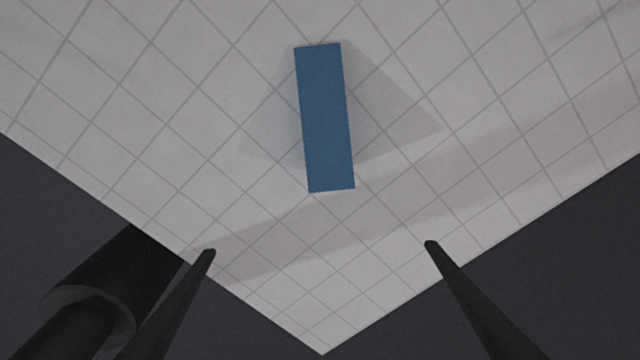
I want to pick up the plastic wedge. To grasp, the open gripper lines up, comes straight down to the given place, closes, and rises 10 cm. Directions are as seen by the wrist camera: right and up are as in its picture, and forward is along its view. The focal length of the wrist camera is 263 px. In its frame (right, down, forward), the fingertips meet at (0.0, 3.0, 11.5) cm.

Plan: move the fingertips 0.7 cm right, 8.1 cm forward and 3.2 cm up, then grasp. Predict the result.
It's held firmly, and lifts cleanly.

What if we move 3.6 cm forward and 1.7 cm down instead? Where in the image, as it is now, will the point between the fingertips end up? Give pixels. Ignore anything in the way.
(320, 261)

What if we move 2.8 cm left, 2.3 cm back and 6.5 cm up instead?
(241, 78)
